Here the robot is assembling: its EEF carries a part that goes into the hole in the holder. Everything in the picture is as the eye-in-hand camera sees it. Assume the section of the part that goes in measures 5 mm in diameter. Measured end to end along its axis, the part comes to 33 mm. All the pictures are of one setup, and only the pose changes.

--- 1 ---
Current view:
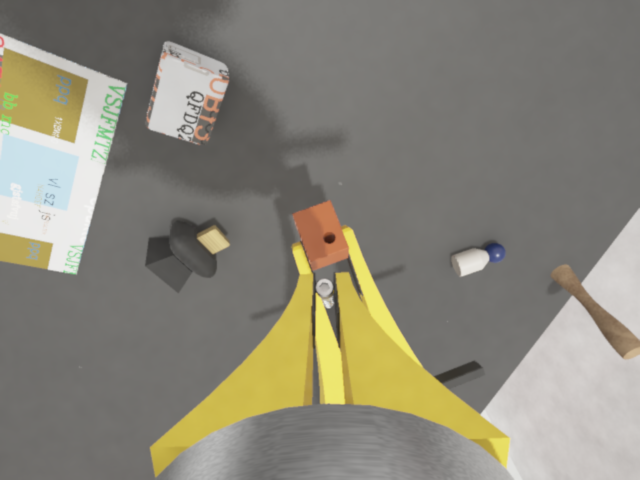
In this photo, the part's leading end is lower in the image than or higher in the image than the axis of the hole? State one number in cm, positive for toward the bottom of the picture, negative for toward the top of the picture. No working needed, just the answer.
3.32

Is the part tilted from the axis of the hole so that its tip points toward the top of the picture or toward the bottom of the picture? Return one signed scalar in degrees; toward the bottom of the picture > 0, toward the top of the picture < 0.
4.8

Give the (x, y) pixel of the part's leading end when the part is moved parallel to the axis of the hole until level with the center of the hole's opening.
[328, 303]

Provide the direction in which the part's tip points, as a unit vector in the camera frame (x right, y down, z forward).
[0.07, 0.34, 0.94]

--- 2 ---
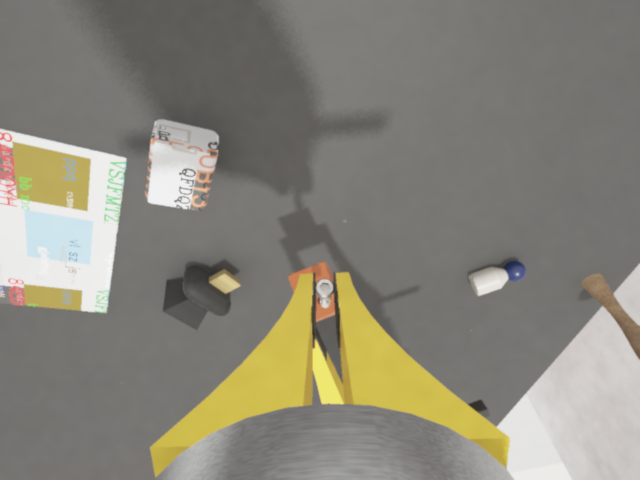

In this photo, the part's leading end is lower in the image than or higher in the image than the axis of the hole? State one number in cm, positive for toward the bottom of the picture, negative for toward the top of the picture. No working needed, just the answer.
0.19

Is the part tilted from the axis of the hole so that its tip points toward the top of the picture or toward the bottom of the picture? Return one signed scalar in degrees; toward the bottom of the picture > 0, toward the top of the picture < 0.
9.4

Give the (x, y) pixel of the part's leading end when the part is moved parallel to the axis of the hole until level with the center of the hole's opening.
[329, 303]

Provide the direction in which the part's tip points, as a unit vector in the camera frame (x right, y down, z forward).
[0.02, 0.33, 0.94]

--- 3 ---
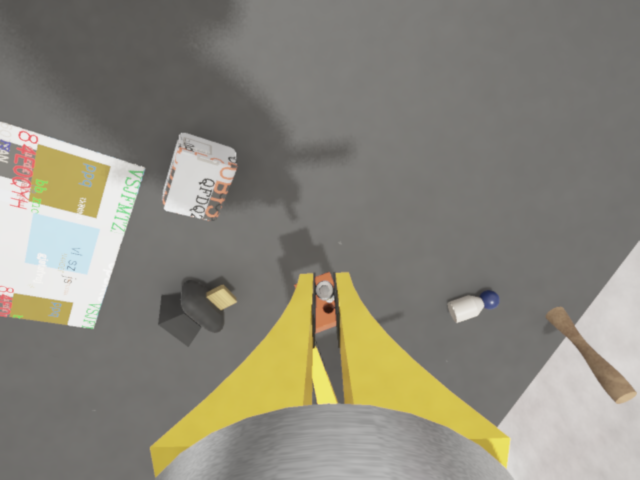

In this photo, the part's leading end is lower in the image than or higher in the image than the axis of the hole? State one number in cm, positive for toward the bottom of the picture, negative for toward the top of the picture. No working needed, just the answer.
-0.13

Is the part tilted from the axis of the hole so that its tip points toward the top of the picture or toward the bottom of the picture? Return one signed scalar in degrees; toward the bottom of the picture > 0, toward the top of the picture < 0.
-3.8

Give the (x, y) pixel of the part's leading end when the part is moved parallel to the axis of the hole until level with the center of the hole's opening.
[330, 305]

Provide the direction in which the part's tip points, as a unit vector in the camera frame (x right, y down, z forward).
[0.08, 0.23, 0.97]

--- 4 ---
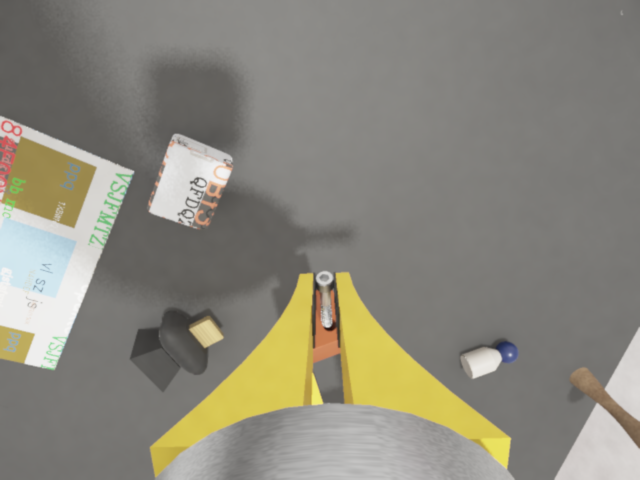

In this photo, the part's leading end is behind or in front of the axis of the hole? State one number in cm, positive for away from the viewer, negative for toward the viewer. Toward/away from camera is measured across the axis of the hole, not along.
0.01

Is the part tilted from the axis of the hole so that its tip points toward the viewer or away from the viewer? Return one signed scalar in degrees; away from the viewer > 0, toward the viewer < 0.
-13.5

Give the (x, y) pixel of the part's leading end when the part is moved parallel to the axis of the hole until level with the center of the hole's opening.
[327, 324]

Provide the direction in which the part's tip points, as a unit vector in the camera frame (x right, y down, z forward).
[0.04, 0.69, 0.72]

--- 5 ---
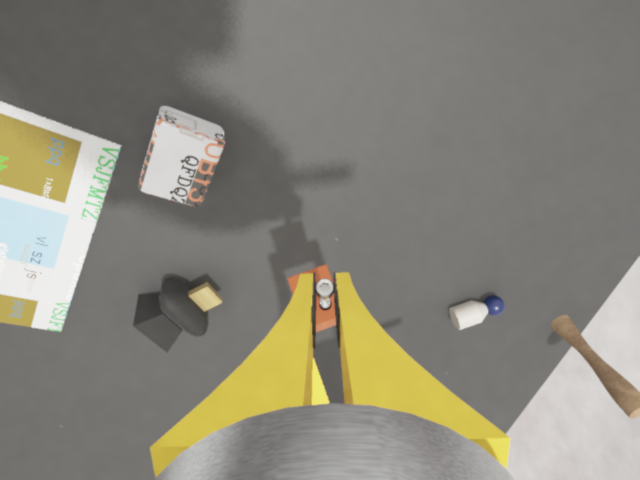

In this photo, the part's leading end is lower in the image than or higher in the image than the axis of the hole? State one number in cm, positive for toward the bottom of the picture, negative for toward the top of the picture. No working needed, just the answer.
0.00

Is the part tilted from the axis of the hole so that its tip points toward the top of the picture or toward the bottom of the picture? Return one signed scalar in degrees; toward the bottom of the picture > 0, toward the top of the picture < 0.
0.0

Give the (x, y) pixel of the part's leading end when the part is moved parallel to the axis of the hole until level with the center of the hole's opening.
[325, 304]

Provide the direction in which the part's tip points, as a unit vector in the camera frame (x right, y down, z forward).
[0.02, 0.33, 0.94]
